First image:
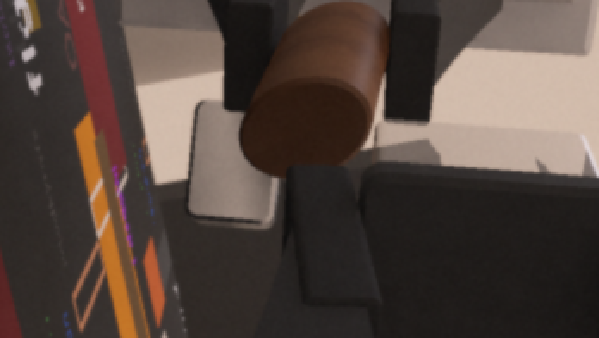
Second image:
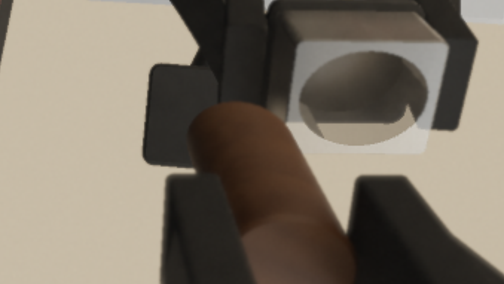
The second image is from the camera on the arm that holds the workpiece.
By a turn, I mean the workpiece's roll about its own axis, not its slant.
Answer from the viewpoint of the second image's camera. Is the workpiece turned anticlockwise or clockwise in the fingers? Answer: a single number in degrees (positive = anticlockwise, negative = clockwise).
-30

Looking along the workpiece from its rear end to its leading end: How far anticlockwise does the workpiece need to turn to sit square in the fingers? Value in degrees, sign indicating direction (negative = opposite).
30

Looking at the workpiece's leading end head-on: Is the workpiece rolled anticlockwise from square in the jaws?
Yes

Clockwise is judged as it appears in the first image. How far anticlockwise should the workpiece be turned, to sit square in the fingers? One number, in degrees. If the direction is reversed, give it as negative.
-30
